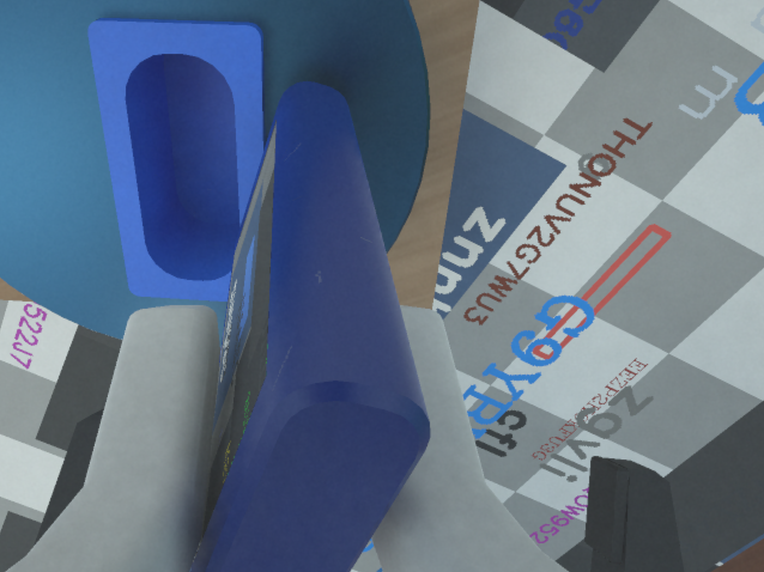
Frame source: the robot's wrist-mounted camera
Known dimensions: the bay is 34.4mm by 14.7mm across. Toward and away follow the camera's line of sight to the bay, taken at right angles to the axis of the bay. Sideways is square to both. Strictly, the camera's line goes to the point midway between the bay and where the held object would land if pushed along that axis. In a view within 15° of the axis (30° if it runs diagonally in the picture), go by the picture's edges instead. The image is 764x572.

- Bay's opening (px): (186, 178)
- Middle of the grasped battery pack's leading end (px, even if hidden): (288, 184)
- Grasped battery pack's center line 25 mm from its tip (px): (288, 285)
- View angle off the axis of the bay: 28°
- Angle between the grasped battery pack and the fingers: 8°
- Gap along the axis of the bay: 2 mm
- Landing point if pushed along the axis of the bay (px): (290, 177)
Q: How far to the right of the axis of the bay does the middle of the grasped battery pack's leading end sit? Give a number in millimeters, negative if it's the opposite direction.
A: 13
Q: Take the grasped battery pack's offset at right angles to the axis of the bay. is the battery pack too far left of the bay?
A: no
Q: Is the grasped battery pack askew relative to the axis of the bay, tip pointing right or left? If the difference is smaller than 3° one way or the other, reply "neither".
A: Left
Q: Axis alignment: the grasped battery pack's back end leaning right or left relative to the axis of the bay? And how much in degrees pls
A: 6° right
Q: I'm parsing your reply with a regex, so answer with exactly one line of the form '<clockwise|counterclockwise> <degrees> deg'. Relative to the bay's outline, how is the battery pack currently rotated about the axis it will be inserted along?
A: clockwise 17 deg
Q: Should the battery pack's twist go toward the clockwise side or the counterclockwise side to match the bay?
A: counterclockwise
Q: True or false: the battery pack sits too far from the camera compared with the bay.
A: False
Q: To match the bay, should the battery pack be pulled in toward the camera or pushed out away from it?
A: Pushed out
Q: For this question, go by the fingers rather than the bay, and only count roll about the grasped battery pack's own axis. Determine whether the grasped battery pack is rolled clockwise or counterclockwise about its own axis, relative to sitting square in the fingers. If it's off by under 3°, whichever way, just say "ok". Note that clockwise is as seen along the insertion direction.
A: Clockwise
